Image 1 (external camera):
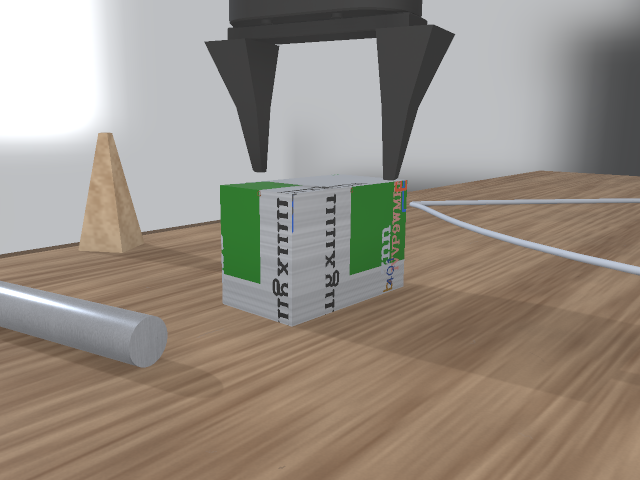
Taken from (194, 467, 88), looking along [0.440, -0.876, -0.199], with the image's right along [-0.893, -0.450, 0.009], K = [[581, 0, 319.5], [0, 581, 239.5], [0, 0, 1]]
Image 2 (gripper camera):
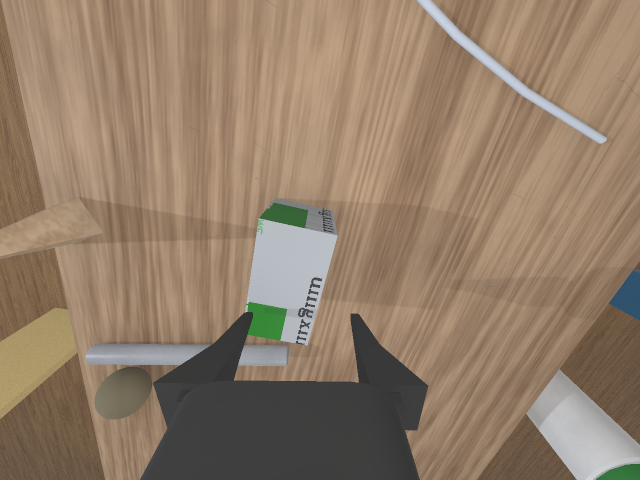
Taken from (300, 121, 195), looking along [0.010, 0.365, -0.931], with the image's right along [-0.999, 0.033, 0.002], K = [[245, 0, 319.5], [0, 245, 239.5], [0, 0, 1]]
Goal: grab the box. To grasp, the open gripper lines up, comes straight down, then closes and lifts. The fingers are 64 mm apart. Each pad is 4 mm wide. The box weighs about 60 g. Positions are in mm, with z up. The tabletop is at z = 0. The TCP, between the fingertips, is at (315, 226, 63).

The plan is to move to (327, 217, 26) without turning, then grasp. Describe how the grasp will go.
It's held firmly, and lifts cleanly.
